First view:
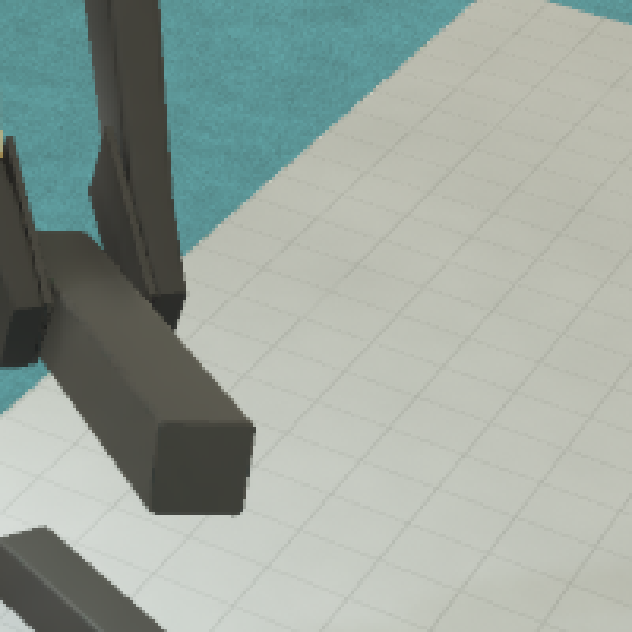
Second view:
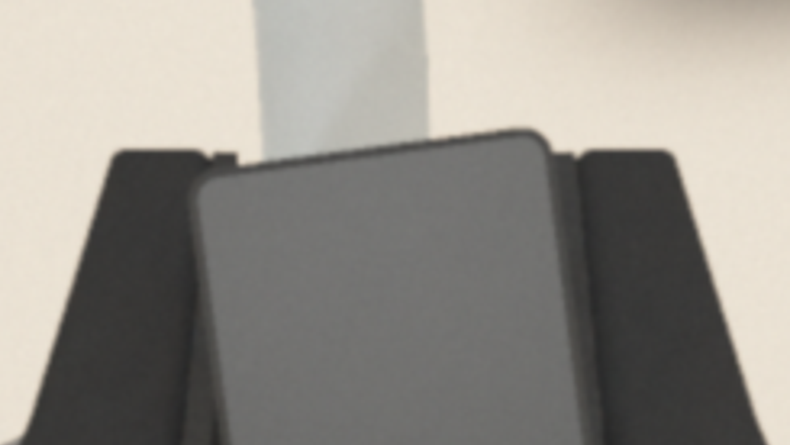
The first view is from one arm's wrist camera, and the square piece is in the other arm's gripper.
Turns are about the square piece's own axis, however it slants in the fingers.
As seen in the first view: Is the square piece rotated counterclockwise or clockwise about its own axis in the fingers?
Clockwise
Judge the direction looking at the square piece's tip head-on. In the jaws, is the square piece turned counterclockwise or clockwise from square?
Clockwise
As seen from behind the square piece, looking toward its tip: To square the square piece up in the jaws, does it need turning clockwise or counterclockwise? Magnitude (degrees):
Clockwise, 7.6°
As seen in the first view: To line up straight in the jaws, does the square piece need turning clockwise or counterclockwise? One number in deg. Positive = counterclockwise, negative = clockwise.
+7.6
